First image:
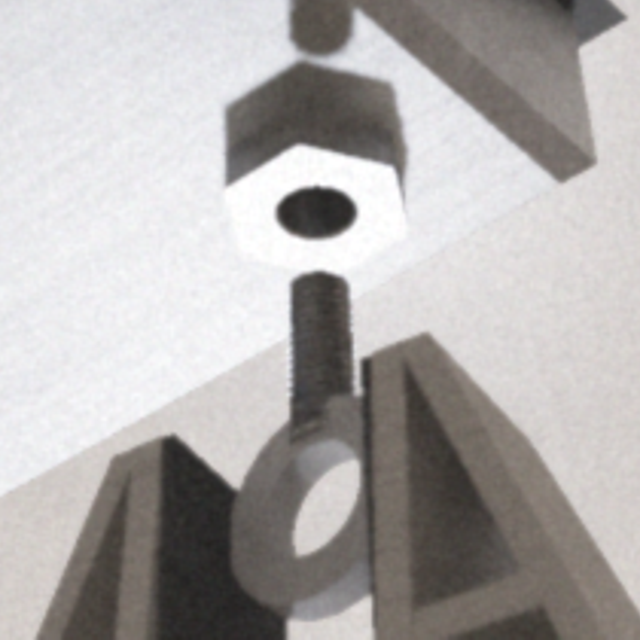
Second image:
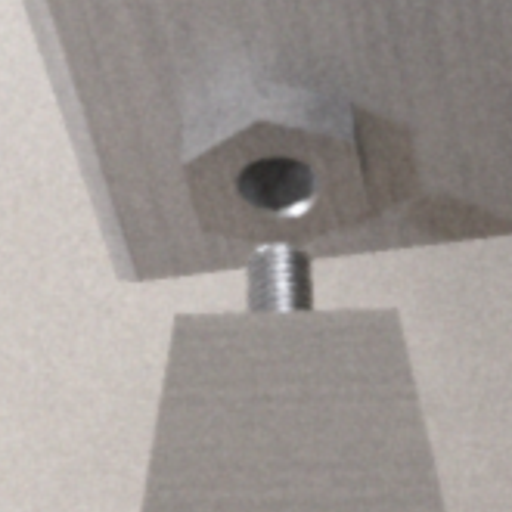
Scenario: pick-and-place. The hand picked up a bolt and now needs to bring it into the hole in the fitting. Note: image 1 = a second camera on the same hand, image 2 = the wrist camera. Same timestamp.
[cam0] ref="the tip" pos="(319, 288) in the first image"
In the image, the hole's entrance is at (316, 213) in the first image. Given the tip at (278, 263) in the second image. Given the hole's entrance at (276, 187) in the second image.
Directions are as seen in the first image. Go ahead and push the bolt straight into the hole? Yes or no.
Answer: Yes. It's lined up and straight, so guide it straight in.
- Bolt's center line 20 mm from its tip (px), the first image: (329, 582)
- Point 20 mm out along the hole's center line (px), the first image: (325, 487)
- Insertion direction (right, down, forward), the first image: [0.00, -0.64, 0.77]
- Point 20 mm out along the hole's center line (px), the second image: (285, 465)
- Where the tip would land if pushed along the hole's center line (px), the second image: (276, 187)
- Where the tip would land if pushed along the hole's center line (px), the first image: (316, 213)
